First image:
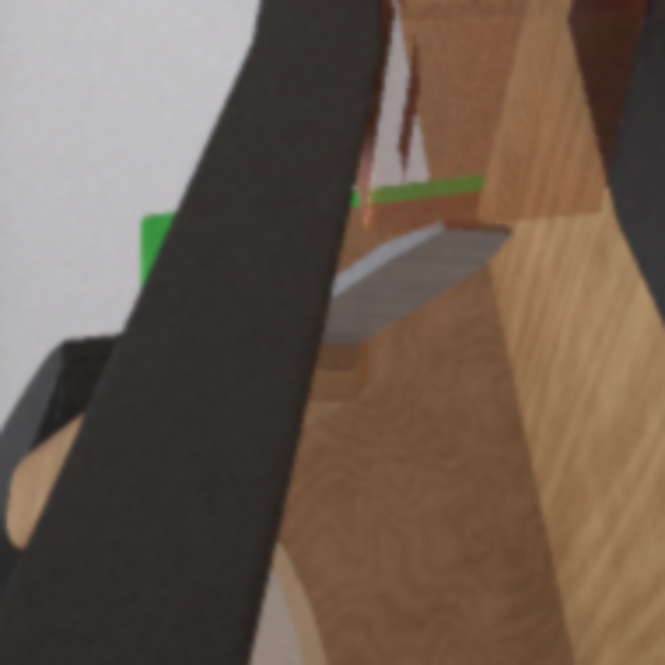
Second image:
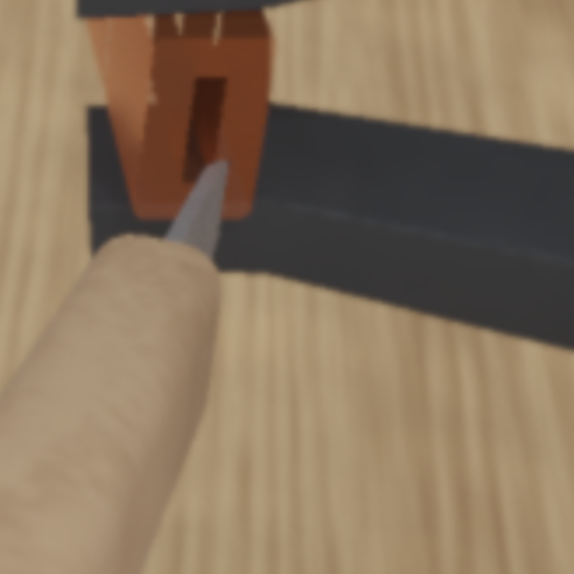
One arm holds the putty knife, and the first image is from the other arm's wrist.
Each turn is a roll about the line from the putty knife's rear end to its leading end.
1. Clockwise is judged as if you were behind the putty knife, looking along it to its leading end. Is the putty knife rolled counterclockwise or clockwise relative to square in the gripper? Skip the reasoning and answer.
Clockwise
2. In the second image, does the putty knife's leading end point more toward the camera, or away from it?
Away
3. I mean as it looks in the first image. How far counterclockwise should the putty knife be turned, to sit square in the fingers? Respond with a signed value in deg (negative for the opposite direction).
-4
